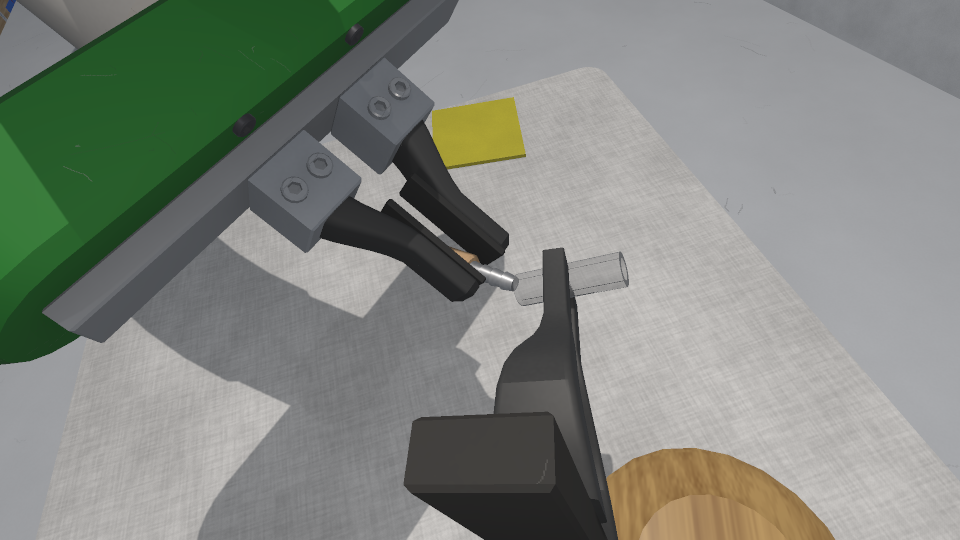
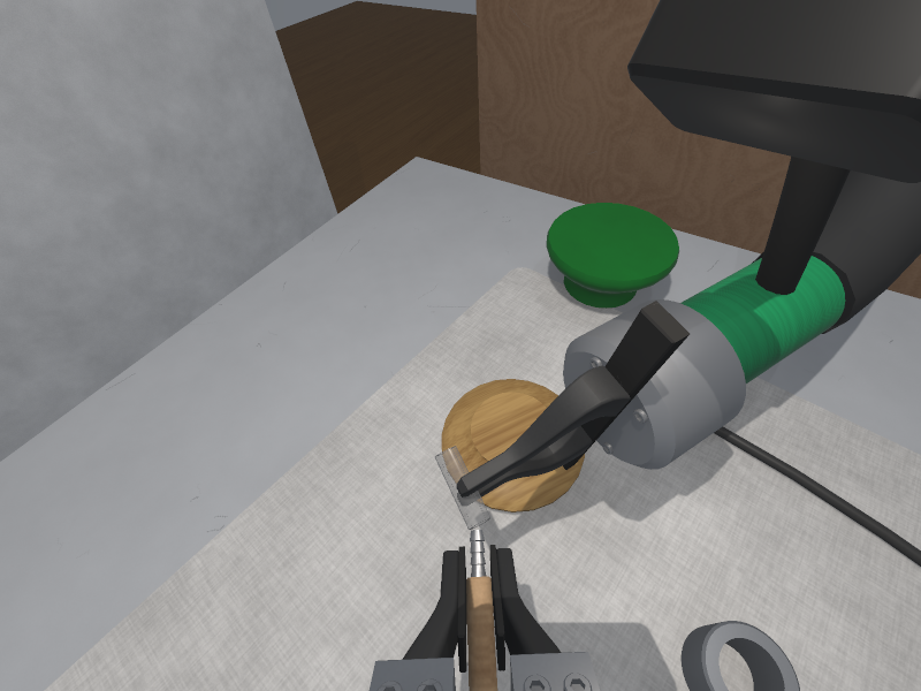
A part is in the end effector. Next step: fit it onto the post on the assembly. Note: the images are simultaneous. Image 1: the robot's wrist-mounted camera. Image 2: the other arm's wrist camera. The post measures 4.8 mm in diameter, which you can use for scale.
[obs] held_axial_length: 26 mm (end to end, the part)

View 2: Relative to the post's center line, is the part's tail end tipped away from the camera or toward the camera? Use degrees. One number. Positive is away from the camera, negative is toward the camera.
-15
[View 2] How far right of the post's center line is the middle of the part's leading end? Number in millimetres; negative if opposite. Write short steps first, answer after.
Leading end at x=479, y=523, post at x=476, y=530
Gap along the axis ≈ 1.9 mm
Pushed straight on, it lands at x=480, y=530
Its miss has a component of 3.6 px right
Scale that way ≈ 3.08 px/mm
Offset = 3.6 / 3.08 = 1.2 mm
Answer: 1.2
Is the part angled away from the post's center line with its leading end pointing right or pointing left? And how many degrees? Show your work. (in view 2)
Leading end at x=479, y=523
20 mm back along its center line: x=452, y=467
If it were straight, that would be at x=477, y=462
The difference has a component of 24.0 px left
At about 2.89 px/mm, that's 24.0 / 2.89 = 8.3 mm
Its tail end leans asin(8.3 / 20) = 25° that way, so its leading end points right
Answer: right, 25°
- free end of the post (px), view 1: x=515, y=284
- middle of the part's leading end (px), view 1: x=519, y=290
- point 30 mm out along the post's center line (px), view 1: x=630, y=324
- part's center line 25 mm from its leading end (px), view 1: x=620, y=269
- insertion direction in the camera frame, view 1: [-0.81, -0.28, 0.51]
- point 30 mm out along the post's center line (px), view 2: x=472, y=440
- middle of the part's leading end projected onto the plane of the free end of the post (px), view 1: x=512, y=287
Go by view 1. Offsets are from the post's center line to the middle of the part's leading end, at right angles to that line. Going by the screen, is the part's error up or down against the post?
The error is down on the screen.
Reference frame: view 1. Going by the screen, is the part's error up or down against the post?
The error is down on the screen.
